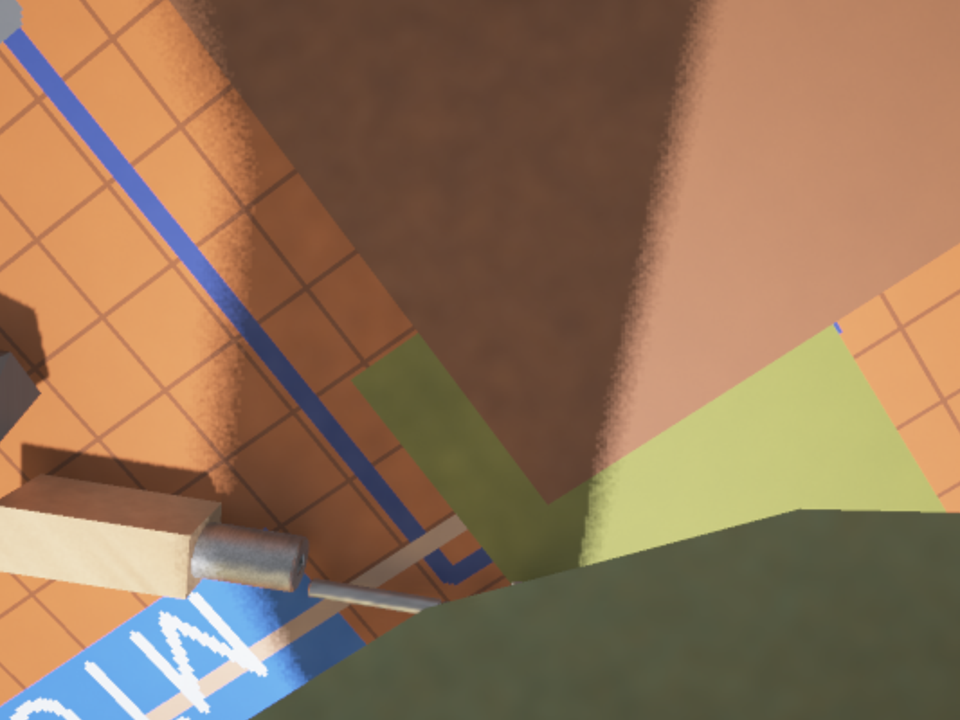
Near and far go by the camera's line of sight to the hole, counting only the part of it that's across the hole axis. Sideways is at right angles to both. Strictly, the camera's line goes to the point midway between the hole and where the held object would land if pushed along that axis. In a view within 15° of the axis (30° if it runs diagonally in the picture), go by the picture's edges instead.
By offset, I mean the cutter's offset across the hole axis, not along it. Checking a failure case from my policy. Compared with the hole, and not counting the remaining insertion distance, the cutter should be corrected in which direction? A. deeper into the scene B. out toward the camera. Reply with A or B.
B
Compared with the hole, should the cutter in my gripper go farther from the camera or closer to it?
It should go closer to the camera.
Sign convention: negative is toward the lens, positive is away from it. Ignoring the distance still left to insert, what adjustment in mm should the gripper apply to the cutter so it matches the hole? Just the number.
-6
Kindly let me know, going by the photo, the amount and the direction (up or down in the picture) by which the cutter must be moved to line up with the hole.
Up, 4 mm
